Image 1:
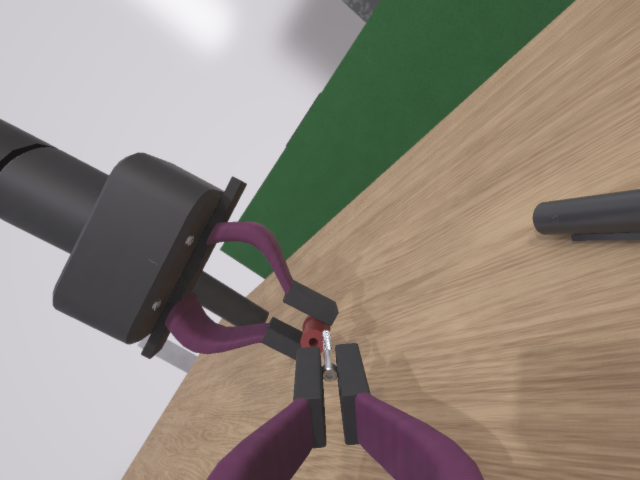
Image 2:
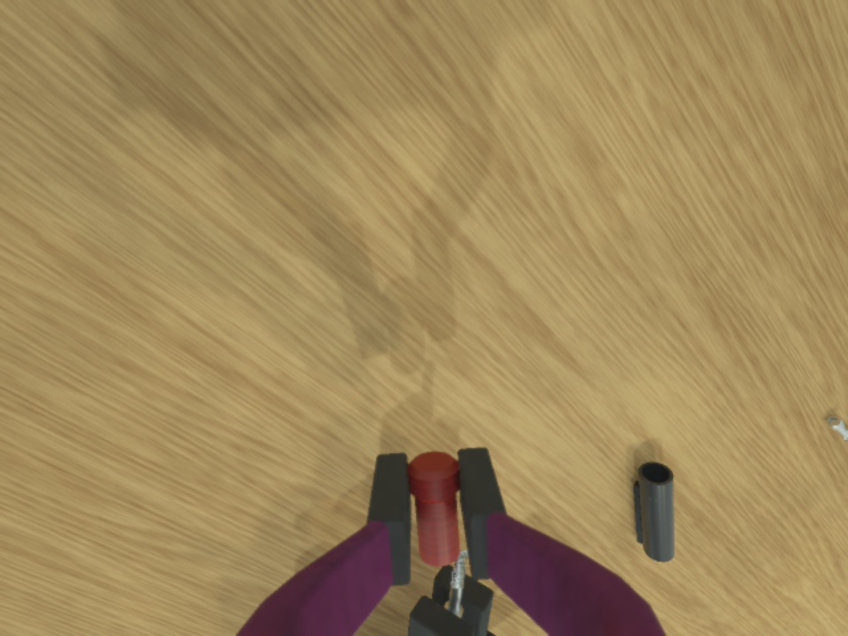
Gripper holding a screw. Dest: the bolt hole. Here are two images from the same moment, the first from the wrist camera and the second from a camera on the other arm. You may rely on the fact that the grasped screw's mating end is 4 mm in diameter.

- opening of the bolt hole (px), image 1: (313, 342)
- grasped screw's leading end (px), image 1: (326, 333)
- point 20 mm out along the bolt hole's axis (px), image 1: (309, 359)
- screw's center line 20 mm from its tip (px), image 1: (328, 359)
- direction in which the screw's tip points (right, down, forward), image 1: [-0.03, -0.24, 0.97]
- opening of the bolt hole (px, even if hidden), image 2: (439, 551)
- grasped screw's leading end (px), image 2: (462, 546)
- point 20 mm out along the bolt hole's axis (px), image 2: (444, 609)
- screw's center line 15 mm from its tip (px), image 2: (457, 582)
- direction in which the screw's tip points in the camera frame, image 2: [0.08, -0.94, -0.32]
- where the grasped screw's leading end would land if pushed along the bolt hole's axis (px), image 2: (462, 542)
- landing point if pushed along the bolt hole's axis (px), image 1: (326, 332)
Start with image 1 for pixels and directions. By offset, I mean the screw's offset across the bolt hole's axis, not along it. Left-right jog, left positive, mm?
5.4 mm
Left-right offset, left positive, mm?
-5.4 mm
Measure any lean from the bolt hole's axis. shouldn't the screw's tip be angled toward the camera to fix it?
no
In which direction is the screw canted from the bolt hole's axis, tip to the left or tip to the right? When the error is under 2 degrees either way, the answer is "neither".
left
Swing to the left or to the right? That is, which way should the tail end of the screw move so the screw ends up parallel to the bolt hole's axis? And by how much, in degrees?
left, 6 degrees
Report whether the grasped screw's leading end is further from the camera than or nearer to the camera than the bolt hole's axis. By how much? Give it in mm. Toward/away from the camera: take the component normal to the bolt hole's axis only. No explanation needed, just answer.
nearer, 5.8 mm
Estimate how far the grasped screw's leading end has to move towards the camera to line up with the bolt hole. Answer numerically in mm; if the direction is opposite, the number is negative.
-5.8
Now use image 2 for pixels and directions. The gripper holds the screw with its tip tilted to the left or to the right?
The tip is tilted to the right.
